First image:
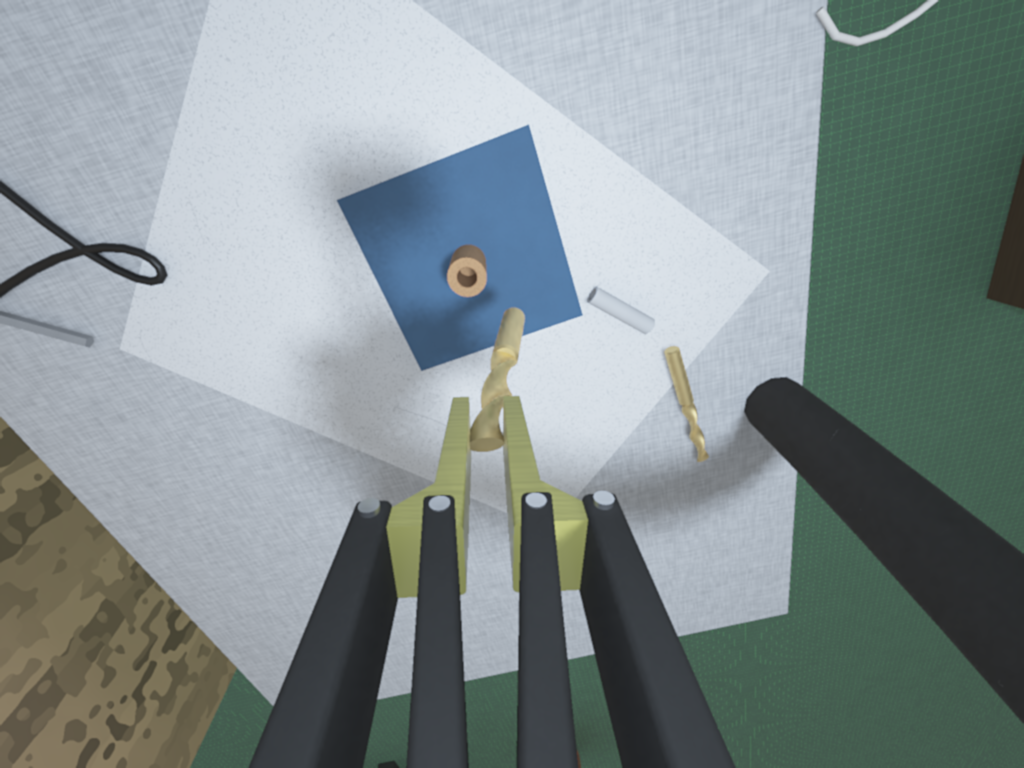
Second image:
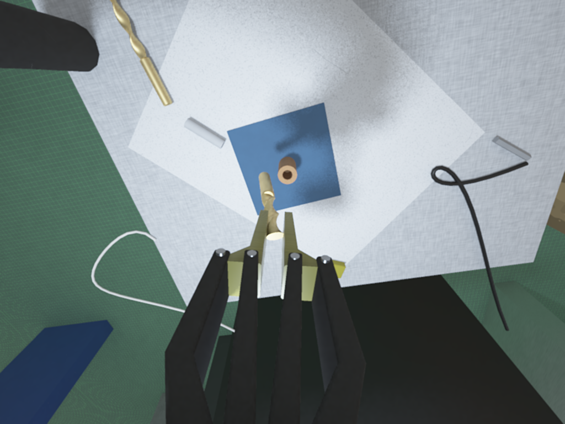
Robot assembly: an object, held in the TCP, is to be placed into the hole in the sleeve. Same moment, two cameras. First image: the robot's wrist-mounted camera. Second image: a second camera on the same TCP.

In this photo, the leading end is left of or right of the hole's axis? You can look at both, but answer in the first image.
Right

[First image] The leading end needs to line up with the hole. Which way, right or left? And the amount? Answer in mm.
Left, 26 mm

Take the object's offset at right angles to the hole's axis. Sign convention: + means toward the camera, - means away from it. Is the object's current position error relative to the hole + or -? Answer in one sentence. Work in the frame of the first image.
The error is -.

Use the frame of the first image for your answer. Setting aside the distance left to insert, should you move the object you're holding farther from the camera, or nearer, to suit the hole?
Nearer
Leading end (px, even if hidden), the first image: (513,317)
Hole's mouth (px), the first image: (467,277)
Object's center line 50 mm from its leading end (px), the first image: (505,354)
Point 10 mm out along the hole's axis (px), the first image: (466,281)
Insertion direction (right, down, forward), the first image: [-0.06, -0.46, 0.88]
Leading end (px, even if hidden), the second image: (264,176)
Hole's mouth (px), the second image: (287,175)
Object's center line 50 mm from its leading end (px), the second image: (267,195)
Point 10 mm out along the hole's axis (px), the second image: (287,177)
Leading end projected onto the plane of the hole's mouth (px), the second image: (266,165)
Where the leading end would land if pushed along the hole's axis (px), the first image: (509,294)
